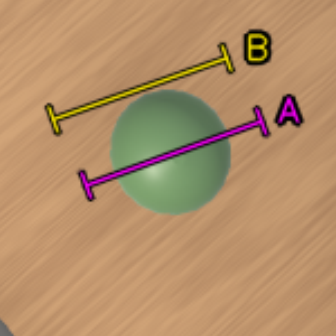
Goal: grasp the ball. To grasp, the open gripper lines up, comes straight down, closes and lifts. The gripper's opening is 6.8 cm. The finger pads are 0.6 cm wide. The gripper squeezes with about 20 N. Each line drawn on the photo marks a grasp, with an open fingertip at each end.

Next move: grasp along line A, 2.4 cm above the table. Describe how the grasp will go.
It's held firmly, and lifts cleanly.
